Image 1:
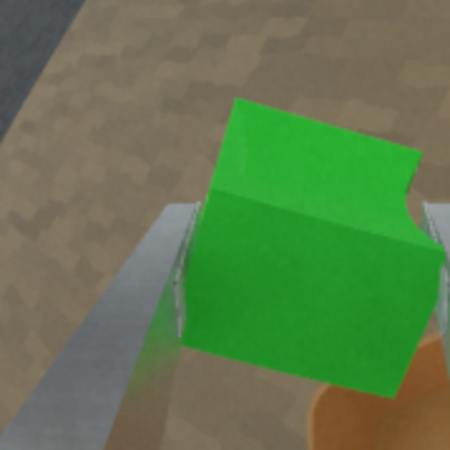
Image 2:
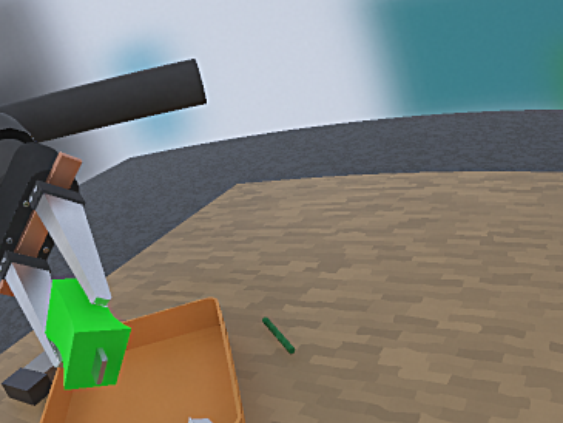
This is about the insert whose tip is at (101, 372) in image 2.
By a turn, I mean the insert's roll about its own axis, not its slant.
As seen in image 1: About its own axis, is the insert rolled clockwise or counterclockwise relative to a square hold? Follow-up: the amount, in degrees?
clockwise, 17.2 deg
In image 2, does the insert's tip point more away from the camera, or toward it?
toward
